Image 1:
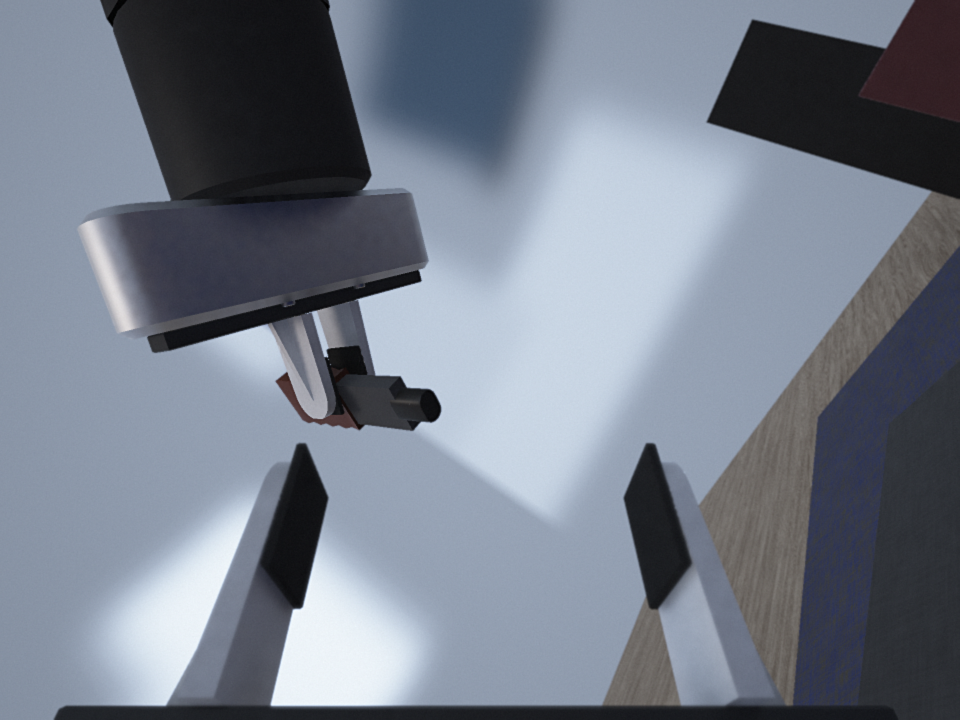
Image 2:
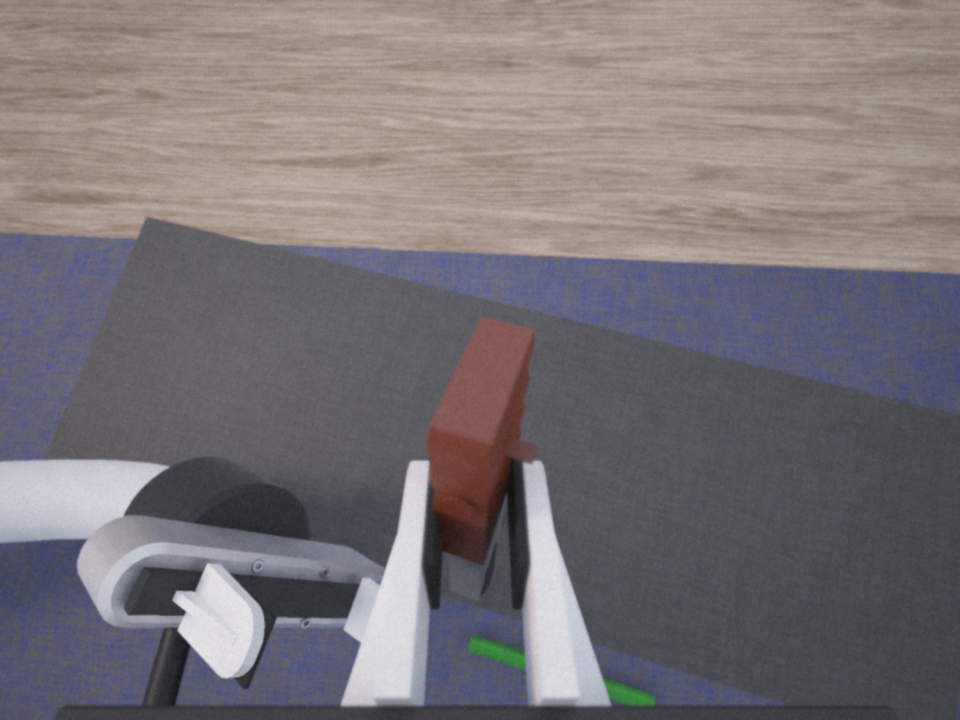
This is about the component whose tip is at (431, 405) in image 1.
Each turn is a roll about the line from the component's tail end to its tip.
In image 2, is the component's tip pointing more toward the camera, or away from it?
Away
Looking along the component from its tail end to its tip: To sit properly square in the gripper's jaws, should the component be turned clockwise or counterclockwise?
Counterclockwise
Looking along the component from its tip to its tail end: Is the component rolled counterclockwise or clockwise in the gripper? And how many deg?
19° counterclockwise
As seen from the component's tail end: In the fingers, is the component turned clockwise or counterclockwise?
Clockwise
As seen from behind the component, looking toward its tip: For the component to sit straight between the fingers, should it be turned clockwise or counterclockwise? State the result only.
Counterclockwise
